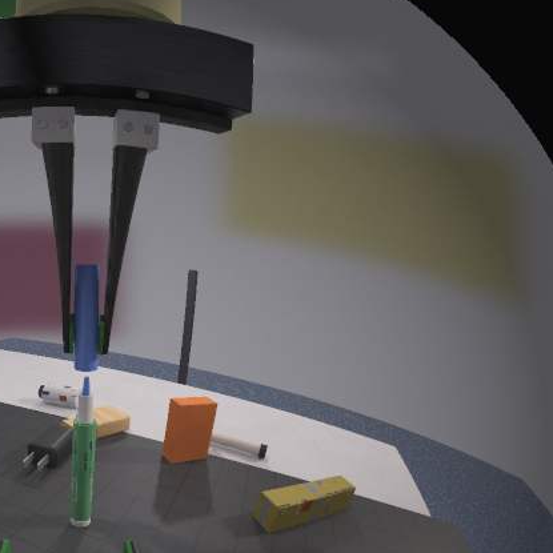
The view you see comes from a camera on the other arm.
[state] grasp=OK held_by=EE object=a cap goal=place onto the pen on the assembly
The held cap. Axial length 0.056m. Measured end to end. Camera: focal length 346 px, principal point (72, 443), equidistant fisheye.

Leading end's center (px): (86, 368)
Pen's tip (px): (86, 376)
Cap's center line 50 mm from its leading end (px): (86, 275)
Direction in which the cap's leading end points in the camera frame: [0.00, 0.88, 0.47]
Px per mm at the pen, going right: 1.9
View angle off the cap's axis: 74.6 degrees
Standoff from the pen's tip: 4.2 mm
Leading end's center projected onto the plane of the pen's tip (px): (85, 376)
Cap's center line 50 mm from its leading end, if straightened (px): (89, 275)
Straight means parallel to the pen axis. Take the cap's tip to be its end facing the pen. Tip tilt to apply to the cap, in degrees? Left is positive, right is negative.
+1.6°
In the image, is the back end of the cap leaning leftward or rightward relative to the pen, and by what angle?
Leftward, 1.6°
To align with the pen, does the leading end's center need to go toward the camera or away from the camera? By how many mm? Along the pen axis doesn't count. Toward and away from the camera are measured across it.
Unclear from this view: probably between 5.0 mm toward and 6.0 mm away. I'd look again from closer, or from another side.
